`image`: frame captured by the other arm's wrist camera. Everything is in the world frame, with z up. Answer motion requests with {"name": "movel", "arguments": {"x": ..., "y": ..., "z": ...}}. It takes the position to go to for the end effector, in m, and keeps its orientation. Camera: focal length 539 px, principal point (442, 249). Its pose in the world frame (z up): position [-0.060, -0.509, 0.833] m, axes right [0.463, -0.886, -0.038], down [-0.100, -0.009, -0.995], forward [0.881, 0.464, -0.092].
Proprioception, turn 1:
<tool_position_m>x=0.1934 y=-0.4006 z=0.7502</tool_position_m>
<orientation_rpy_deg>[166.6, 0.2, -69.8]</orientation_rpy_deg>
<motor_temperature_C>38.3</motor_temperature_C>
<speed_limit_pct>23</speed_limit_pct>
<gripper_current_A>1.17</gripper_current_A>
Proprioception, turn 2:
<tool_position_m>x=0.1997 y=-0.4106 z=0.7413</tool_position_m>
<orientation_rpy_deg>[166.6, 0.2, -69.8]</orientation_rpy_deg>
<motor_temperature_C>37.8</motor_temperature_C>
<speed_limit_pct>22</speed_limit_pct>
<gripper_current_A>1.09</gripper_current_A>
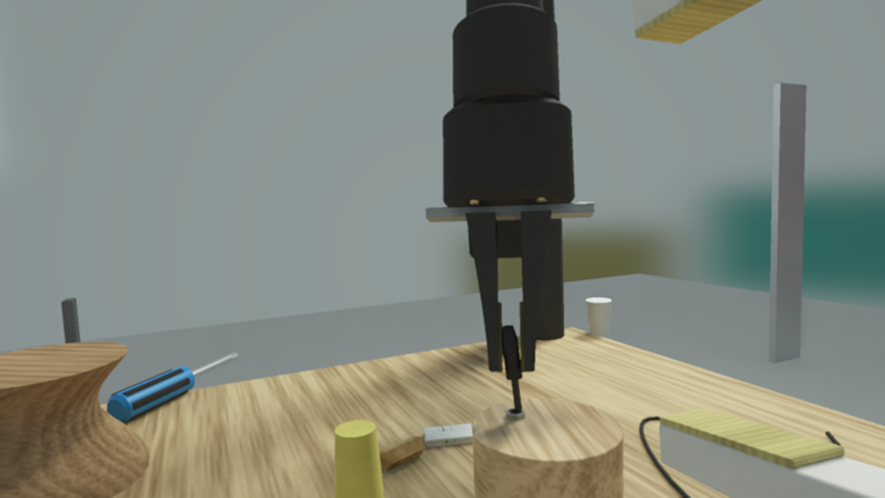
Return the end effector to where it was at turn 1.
{"name": "movel", "arguments": {"x": 0.1934, "y": -0.4006, "z": 0.7502}}
